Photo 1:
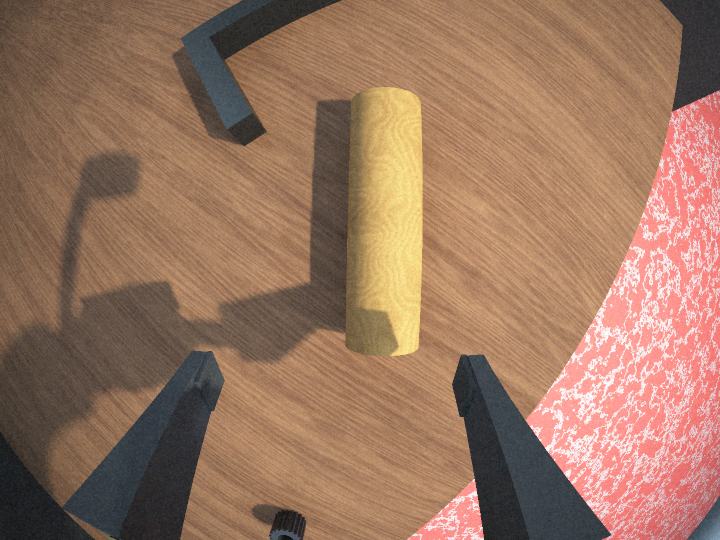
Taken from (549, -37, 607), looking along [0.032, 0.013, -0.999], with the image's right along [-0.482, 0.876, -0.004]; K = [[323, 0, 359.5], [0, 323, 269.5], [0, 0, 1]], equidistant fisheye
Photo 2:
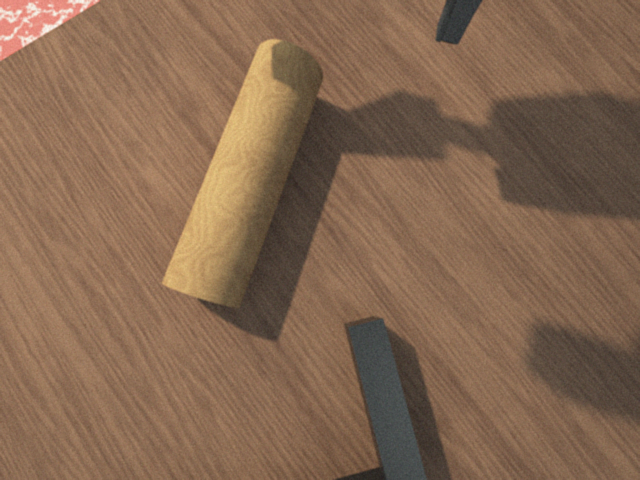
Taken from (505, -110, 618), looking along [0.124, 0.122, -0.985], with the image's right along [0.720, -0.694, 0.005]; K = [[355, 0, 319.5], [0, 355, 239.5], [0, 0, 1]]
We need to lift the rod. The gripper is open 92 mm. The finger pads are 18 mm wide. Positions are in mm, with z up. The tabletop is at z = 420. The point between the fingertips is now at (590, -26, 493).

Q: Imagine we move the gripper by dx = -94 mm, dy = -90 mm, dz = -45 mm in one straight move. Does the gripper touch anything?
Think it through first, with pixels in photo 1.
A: Path of the gripper's tip: (334, 372) to (280, 104)
Height above the table: 73 mm to 28 mm
After 94 mm, a finger hits the rod at (390, 181).
Answer: Yes
